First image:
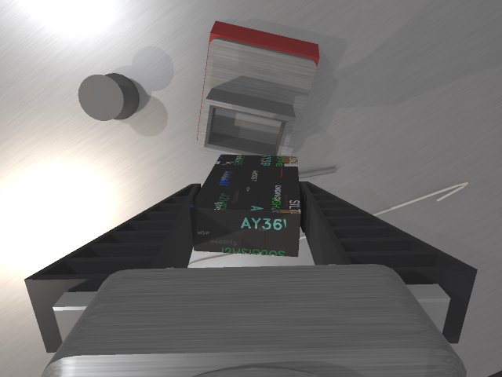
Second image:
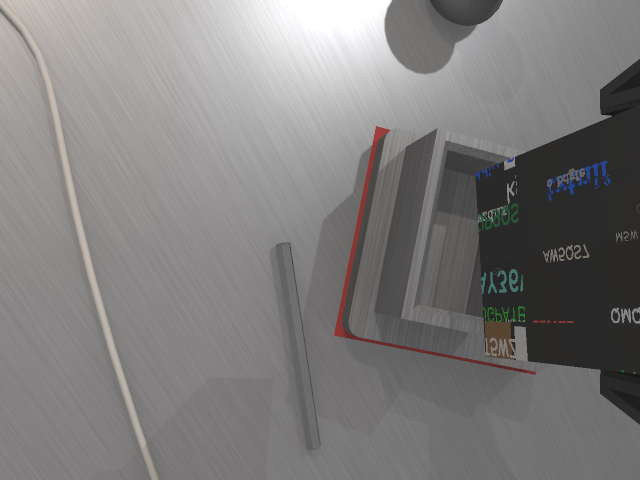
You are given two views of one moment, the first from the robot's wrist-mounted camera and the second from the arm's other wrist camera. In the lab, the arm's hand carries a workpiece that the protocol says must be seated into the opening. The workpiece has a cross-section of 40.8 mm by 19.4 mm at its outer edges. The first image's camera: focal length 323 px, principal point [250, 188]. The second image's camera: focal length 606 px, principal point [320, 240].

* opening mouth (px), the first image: [245, 134]
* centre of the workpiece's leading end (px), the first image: [258, 172]
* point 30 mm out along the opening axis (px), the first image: [243, 154]
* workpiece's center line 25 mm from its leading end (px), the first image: [254, 191]
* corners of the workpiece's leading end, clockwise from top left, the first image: [220, 154], [297, 156], [295, 189], [222, 186]
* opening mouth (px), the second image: [474, 234]
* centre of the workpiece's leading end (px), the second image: [517, 263]
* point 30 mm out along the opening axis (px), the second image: [530, 227]
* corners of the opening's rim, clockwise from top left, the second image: [450, 148], [526, 168], [499, 321], [420, 304]
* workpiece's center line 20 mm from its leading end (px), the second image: [578, 254]
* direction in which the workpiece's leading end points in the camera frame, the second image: [-0.29, 0.12, 0.95]
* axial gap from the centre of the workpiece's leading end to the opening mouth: 37 mm
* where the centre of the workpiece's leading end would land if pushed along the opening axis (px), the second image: [451, 264]
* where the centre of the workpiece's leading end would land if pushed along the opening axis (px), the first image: [259, 145]

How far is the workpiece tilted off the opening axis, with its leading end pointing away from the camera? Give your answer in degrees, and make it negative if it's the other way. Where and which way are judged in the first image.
5

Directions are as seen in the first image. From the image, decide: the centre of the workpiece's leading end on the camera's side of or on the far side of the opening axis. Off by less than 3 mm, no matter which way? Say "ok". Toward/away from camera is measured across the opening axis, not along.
far side

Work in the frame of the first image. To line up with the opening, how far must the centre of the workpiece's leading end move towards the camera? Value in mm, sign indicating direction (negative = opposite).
7

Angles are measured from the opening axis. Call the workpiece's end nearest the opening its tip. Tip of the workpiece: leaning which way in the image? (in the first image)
Right

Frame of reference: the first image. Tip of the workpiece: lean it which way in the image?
Left

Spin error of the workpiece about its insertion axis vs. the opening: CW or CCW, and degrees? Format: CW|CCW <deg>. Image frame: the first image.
CCW 12

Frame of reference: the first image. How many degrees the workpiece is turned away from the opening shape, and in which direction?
12° counterclockwise

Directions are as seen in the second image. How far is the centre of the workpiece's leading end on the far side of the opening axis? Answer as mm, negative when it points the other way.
-8

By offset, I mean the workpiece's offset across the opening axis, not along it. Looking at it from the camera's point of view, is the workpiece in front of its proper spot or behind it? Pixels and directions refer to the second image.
front

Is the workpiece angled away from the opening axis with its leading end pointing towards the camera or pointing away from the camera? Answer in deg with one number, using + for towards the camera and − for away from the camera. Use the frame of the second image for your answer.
6

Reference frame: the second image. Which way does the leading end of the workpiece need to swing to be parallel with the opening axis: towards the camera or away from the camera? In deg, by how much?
away, 6 degrees
